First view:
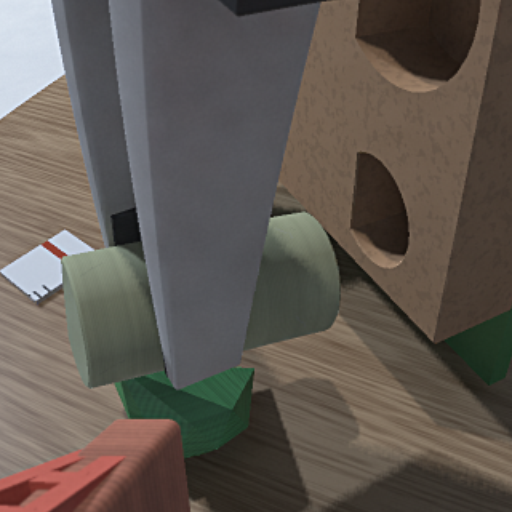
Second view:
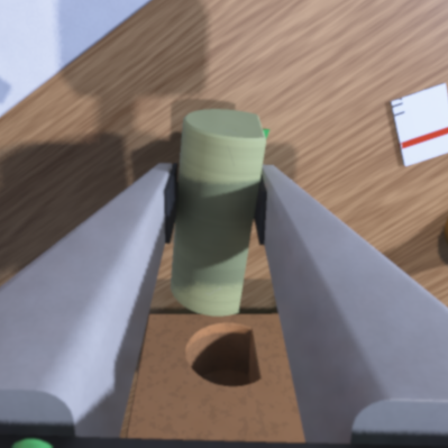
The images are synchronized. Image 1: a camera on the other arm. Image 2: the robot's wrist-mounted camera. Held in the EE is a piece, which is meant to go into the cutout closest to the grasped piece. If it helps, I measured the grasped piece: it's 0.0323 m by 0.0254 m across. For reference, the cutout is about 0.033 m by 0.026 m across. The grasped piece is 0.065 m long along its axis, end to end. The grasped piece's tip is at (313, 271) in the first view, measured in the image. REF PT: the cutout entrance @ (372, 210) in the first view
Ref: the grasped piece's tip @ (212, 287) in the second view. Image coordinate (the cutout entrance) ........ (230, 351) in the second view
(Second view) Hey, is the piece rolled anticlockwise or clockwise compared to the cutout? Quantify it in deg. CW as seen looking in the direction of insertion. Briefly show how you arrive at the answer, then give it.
Across its tip, its midline runs from (181, 284) to (243, 290)
Matched to the cutout, that would run from (181, 285) to (243, 289)
So it's rolled about 2° clockwise
=> clockwise, 2°
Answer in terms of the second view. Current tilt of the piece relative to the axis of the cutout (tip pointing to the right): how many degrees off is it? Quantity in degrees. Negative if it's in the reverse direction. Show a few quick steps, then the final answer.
Tip at (212, 287)
50 mm back along its center line: (228, 166)
If it were straight, that would be at (214, 161)
The difference has a component of 14.0 px to the right
At about 2.95 px/mm, that's 14.0 / 2.95 = 4.7 mm
Its rear end leans asin(4.7 / 50) = 5° that way, so its tip points to the left
=> -5
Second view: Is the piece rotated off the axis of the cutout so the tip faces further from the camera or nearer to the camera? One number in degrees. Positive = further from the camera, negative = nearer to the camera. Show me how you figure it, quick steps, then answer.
If it were straight, the piece would be seen about 57° from end-on
It's seen about 52° from end-on
Its rear end leans 57 - 52 = 5° nearer to the camera, so its tip points further from the camera
=> 5
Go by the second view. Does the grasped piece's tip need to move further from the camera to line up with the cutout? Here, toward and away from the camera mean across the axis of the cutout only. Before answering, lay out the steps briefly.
The second view: tip at (212, 287), cutout at (230, 351)
The first view: tip at (313, 271), cutout at (372, 210)
Let g be the gap along the axis, d the offset away from the second view's camera, and s the offset to the right in the second view
s ≈ -7.1 mm
In the second view it looks 22.2 mm out along the axis: 0.76 g + 0.65 d + 0.02 s = 22.2
In the first view it looks 10.3 mm across the axis (down is positive): 0.69 d - 0.72 s = 10.3
Solving: g = 23.0 mm, d = 7.5 mm
=> no
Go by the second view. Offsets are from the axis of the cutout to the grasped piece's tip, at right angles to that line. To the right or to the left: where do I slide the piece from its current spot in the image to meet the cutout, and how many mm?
To the right, 7.1 mm
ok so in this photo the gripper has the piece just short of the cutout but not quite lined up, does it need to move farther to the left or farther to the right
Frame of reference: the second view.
farther to the right
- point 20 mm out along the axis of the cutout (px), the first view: (311, 231)
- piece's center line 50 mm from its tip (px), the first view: (132, 310)
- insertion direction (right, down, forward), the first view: [0.80, -0.33, 0.50]
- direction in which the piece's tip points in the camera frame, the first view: [0.83, -0.20, 0.52]
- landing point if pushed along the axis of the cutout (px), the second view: (212, 337)
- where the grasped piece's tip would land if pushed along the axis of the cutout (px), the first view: (383, 245)
